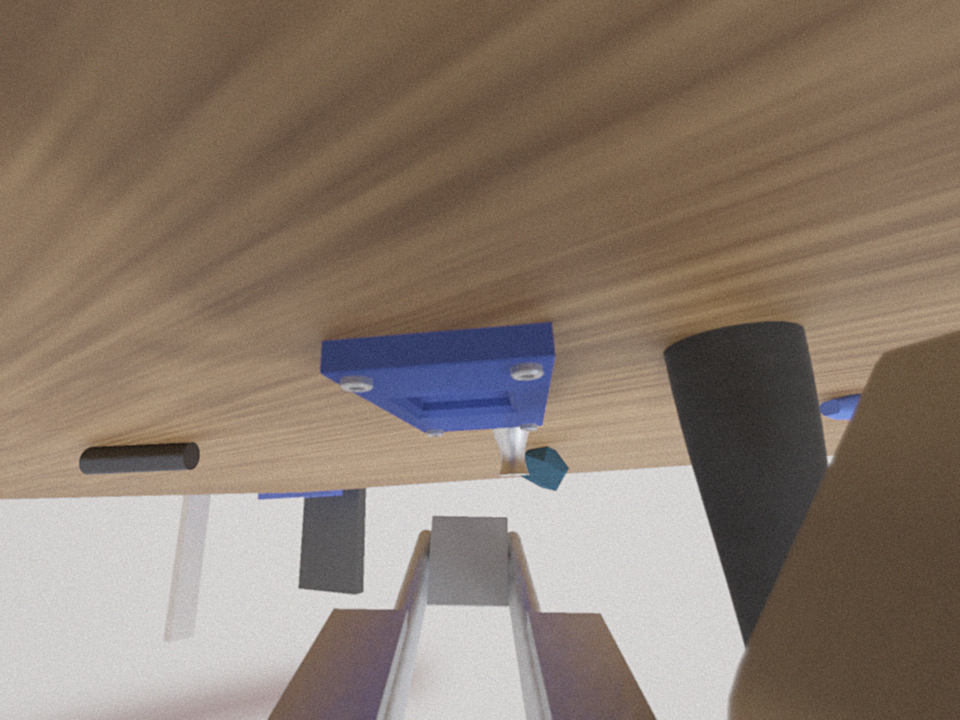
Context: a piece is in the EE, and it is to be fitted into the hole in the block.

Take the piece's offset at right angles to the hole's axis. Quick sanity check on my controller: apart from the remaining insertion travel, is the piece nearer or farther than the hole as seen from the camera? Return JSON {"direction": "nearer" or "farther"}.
{"direction": "farther"}
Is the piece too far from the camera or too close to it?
Too far from the camera, by 38.1 mm.
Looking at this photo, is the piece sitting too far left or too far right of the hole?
It's sitting too far right.
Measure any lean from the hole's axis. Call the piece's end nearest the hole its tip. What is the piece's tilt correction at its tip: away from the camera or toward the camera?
The tip needs 10° toward the camera.
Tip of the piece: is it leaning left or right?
Right.
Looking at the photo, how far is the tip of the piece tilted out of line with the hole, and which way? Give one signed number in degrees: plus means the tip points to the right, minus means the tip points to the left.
4°
